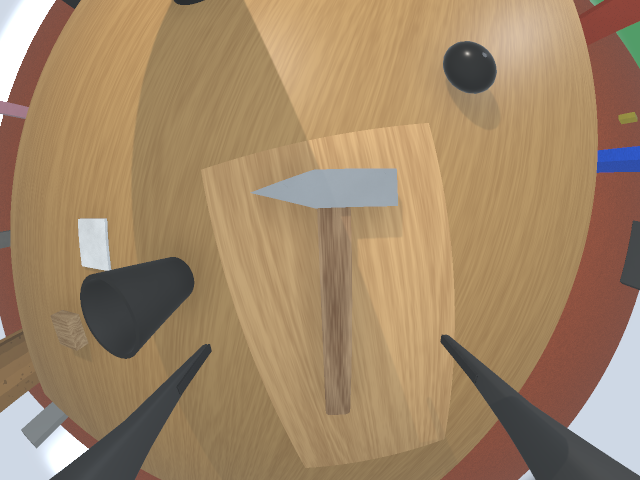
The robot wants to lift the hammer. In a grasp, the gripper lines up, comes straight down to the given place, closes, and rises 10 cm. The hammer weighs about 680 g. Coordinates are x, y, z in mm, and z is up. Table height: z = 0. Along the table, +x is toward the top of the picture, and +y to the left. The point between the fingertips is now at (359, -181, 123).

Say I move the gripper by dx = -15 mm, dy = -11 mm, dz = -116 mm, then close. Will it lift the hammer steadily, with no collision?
No

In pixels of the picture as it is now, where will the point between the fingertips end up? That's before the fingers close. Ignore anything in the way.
(335, 292)

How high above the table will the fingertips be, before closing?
7 mm
